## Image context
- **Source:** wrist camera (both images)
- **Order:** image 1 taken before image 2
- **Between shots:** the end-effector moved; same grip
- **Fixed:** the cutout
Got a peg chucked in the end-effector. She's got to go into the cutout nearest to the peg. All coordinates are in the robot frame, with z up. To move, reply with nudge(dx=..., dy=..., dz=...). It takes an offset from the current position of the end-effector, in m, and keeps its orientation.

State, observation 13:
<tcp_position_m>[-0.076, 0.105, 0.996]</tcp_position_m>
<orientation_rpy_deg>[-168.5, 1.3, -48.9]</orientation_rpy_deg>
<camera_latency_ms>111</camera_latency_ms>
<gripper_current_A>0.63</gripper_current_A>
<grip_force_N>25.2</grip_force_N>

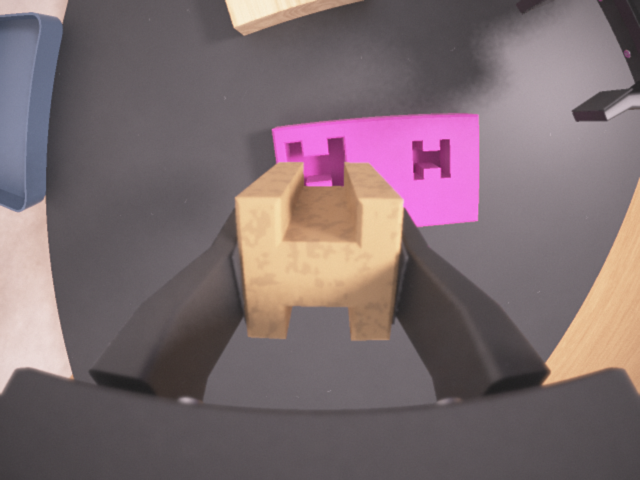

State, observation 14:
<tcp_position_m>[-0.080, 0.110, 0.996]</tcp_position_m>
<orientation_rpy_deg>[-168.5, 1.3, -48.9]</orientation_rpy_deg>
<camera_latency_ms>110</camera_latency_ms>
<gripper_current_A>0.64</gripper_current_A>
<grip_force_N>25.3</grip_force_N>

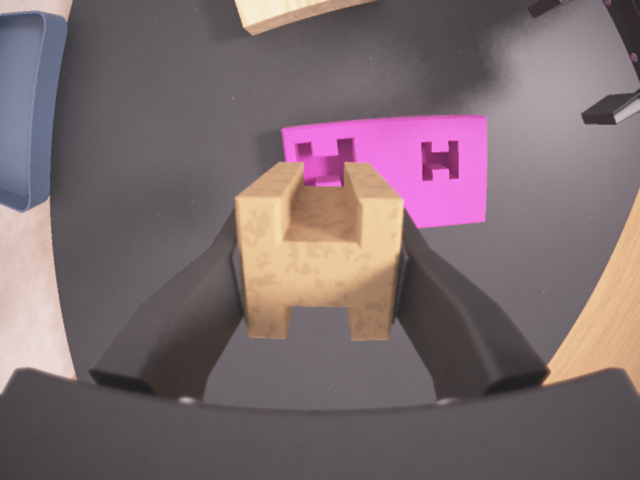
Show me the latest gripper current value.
0.64 A

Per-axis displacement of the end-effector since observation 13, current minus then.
[-0.004, 0.005, 0.000]

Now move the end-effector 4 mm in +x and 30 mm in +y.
nudge(dx=0.004, dy=0.030, dz=0.000)
